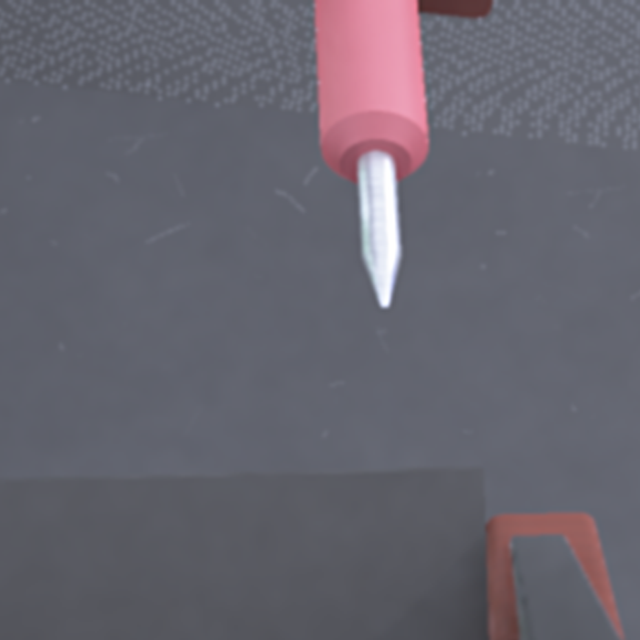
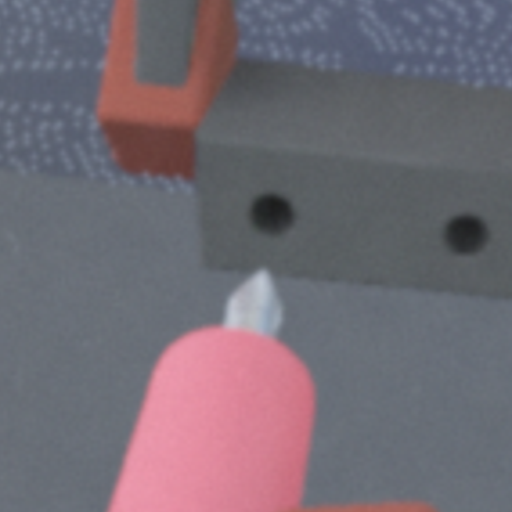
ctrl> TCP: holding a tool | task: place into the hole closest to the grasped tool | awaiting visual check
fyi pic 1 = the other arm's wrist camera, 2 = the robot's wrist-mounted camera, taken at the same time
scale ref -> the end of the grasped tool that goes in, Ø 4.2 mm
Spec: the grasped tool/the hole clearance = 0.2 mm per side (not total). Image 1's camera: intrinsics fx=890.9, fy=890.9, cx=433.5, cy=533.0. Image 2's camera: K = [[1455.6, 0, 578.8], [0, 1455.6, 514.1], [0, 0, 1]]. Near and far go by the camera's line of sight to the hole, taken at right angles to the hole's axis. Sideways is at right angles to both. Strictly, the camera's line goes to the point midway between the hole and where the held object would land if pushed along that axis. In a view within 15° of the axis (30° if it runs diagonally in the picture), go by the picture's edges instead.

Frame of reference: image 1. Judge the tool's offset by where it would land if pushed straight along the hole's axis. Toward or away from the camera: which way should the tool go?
Away from the camera

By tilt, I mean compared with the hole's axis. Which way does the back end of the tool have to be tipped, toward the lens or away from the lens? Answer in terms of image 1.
Toward the lens

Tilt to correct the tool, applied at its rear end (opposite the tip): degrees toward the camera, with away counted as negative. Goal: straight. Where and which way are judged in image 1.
3°

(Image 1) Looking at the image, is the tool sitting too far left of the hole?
Yes

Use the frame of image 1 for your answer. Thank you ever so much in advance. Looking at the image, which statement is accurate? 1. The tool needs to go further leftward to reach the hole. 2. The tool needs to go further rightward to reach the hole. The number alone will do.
2

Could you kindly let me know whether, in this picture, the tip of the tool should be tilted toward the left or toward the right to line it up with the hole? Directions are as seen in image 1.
The tip should be tilted toward the left.
